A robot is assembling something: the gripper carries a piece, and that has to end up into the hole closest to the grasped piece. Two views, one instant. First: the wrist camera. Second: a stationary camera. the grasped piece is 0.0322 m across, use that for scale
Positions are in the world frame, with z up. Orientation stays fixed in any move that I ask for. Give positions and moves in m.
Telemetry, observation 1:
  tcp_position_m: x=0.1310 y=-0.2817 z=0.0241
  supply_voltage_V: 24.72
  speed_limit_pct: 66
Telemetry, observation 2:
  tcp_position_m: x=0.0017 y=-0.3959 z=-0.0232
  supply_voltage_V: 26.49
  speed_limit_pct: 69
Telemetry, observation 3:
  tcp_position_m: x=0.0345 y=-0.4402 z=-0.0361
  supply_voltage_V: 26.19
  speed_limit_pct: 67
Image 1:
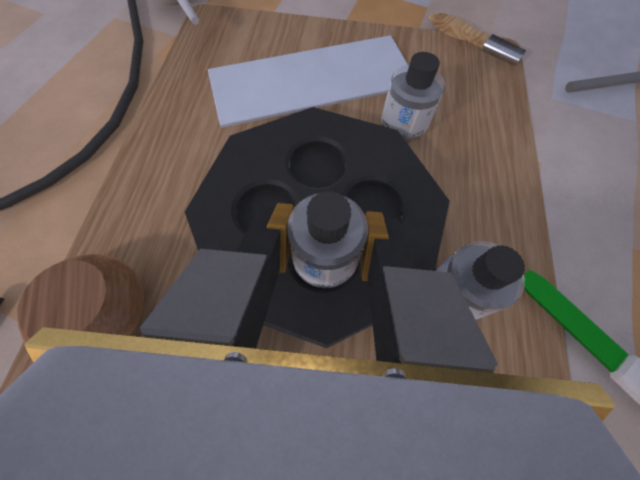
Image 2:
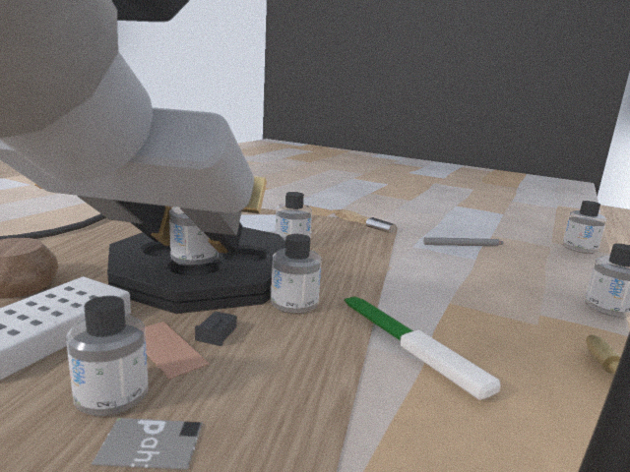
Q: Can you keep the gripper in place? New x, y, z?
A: x=0.0345 y=-0.4402 z=-0.0361

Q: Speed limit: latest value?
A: 67%

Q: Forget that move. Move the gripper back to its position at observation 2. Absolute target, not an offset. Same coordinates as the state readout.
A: x=0.0017 y=-0.3959 z=-0.0232
